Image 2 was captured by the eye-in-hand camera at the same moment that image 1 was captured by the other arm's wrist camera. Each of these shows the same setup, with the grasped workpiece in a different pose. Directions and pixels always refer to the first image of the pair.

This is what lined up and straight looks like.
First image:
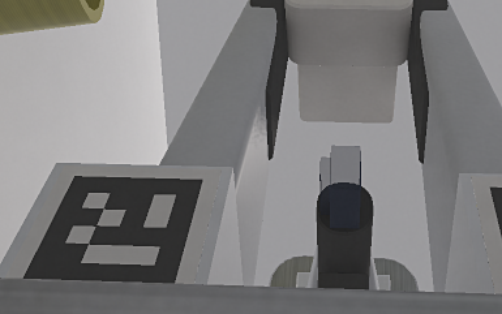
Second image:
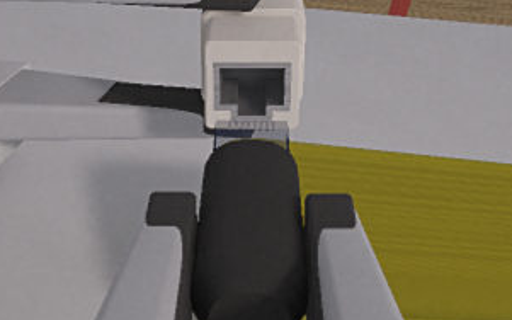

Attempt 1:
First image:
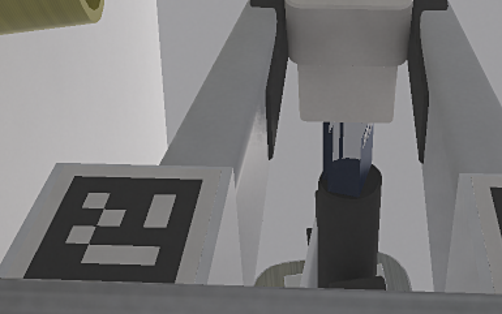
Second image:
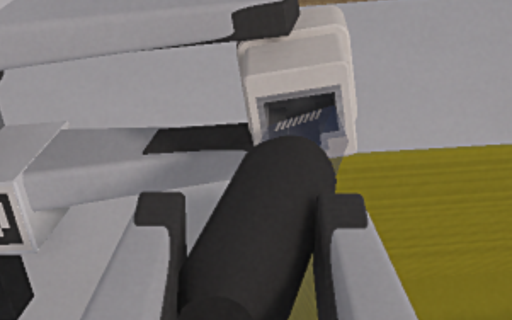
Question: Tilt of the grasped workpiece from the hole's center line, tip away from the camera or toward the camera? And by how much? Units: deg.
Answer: 14 deg away
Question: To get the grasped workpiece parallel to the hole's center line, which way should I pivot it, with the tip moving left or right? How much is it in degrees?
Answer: 0 deg
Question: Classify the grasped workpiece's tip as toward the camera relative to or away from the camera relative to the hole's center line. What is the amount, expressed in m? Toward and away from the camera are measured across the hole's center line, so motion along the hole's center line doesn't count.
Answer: 0.0009 m away
